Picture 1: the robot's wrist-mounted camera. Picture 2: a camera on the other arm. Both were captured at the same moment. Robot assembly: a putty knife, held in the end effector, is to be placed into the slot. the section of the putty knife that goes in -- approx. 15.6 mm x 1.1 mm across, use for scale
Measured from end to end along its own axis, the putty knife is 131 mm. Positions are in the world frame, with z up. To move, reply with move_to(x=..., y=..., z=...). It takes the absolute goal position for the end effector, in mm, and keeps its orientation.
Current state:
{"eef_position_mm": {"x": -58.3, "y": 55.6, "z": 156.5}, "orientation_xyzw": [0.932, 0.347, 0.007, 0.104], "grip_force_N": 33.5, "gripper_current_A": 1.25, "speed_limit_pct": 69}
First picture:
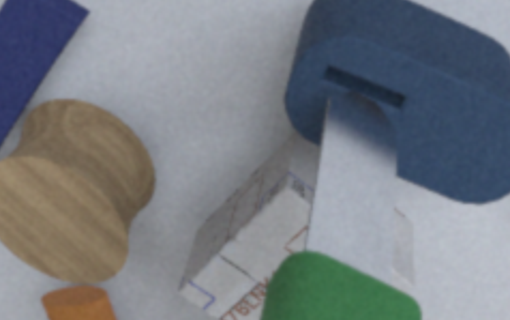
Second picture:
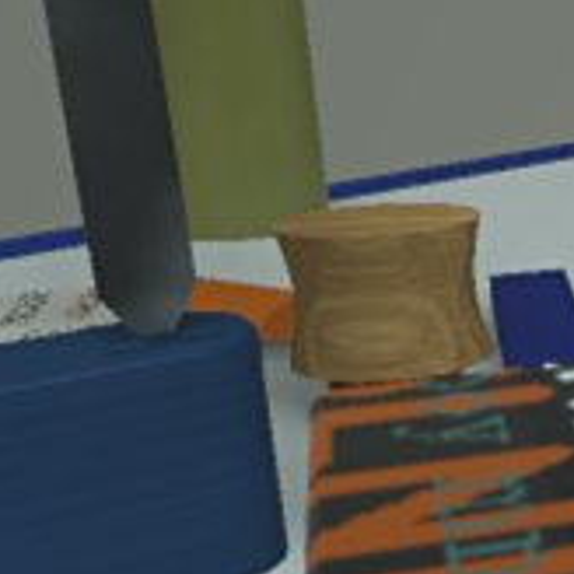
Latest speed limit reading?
69%

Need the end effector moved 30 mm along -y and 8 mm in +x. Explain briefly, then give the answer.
Now at {"x": -58.3, "y": 55.6, "z": 156.5}
Move by {"x": 8.0, "y": -30.0, "z": 0.0}
x: -58.3 + 8.0 = -50.3
y: 55.6 - 30.0 = 25.6
z: 156.5 + 0.0 = 156.5
Answer: move_to(x=-50.3, y=25.6, z=156.5)
